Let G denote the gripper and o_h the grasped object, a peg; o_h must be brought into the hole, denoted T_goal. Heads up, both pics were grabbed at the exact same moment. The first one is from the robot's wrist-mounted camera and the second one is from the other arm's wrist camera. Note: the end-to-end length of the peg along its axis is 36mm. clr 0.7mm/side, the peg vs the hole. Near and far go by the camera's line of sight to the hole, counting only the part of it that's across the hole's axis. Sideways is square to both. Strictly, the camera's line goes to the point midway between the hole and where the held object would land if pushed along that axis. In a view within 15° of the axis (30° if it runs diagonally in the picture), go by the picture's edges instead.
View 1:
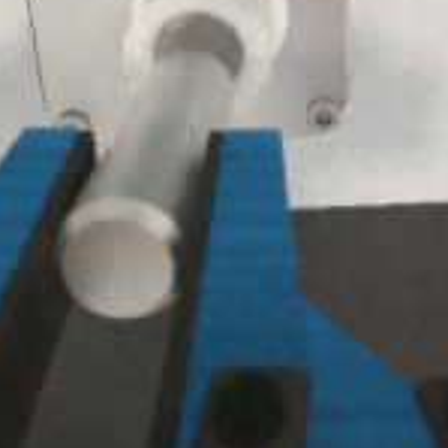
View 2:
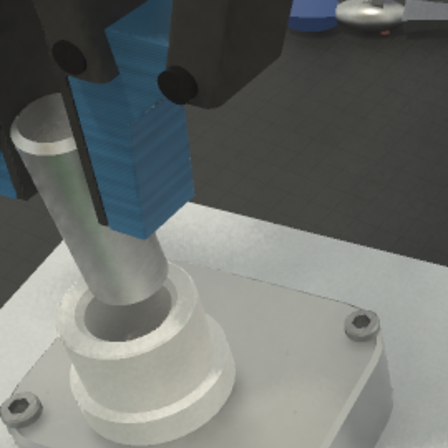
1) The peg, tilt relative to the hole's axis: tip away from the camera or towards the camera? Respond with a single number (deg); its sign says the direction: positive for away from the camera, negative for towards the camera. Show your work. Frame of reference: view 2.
Tip at (130,279)
30 mm back along its center line: (68,146)
If it were straight, that would be at (73,136)
The difference has a component of 8.2 px towards the camera
At about 4.37 px/mm, that's 8.2 / 4.37 = 1.9 mm
Its tail end leans asin(1.9 / 30) = 4° that way, so its tip points away from the camera
Answer: 4
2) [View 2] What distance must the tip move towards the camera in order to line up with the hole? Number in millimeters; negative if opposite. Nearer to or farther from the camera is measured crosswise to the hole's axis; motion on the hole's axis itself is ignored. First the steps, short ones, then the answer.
View 2: tip at (130,279), hole at (126,304)
View 1: tip at (192,87), hole at (196,59)
Let g be the gap along the axis, d the offset away from view 2's camera, and s the offset to the right in view 2
s ≈ 2.1 mm
In view 2 it looks 3.6 mm out along the axis: 0.71 g + 0.7 d - 0.01 s = 3.6
In view 1 it looks 0.6 mm across the axis (right is positive): 0.94 d - 0.35 s = 0.6
Solving: g = 3.7 mm, d = 1.4 mm
Answer: 1.4
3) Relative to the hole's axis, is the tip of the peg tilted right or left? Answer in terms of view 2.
Right
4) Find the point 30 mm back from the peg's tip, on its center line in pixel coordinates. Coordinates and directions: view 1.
(134,226)
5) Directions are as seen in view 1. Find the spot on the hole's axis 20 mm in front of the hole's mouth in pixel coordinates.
(171,139)
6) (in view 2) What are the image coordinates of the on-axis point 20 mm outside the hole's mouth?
(89,216)
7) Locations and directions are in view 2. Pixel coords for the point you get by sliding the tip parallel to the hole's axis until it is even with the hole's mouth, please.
(136,294)
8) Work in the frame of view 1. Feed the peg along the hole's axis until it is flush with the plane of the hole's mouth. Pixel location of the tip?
(196,74)
